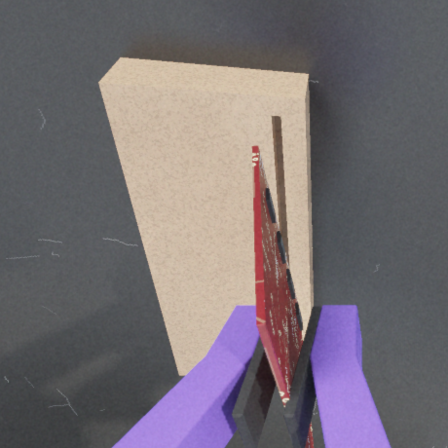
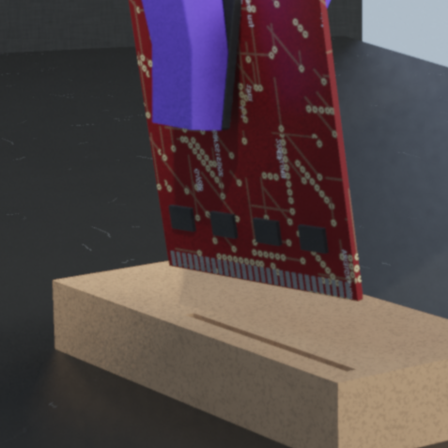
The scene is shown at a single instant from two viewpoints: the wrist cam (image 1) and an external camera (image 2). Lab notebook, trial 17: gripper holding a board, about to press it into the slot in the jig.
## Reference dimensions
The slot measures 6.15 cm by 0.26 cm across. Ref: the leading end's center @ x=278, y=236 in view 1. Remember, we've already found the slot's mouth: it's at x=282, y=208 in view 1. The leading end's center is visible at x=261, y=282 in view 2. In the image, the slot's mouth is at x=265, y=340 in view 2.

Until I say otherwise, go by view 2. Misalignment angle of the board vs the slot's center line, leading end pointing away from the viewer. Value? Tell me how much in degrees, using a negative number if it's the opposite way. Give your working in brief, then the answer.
If it were straight, the board would be seen about 77° from end-on
It's seen about 73° from end-on
Its back end leans 77 - 73 = 4° toward the viewer, so its leading end points away from the viewer
Final answer: +4
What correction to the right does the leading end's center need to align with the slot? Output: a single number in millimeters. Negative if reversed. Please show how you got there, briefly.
Leading end at x=261, y=282, slot at x=265, y=340
Gap along the axis ≈ 13.0 mm
Pushed straight in, it lands at x=262, y=339
Its miss has a component of 3.4 px to the left
Scale that way ≈ 4.52 px/mm
Offset = 3.4 / 4.52 = 0.8 mm
Final answer: +0.8
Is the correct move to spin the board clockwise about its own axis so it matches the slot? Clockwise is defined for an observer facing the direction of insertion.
Yes
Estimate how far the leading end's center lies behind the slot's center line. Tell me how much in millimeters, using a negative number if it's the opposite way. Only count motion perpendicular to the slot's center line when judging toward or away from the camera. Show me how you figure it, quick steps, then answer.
View 2: leading end at x=261, y=282, slot at x=265, y=340
View 1: leading end at x=278, y=236, slot at x=282, y=208
Let g be the gap along the axis, d the offset away from view 2's camera, and s the offset to the right in view 2
s ≈ -0.8 mm
In view 2 it looks 12.8 mm out along the axis: 0.97 g + 0.26 d = 12.8
In view 1 it looks 8.4 mm out along the axis: 0.57 g + 0.74 d - 0.35 s = 8.4
Solving: g = 12.9 mm, d = 1.0 mm
Final answer: +1.0
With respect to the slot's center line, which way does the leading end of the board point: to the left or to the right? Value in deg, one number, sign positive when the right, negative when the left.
+7
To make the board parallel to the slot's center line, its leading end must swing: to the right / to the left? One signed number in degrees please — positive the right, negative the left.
-7
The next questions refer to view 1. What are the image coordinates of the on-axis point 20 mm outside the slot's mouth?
x=275, y=247
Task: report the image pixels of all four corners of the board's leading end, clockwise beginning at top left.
x=252, y=149, x=259, y=148, x=298, y=304, x=293, y=304
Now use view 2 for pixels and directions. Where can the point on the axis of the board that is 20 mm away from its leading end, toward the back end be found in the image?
x=249, y=195
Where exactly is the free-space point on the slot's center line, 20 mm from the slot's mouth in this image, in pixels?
x=264, y=252
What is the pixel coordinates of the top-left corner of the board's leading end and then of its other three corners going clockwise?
x=172, y=266, x=177, y=264, x=359, y=299, x=354, y=301
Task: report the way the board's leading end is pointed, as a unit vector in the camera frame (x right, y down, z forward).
[0.14, 0.95, 0.27]
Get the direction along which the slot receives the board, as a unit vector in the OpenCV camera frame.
[0.02, 0.98, 0.20]
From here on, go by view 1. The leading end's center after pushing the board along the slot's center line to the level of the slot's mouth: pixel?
x=282, y=211
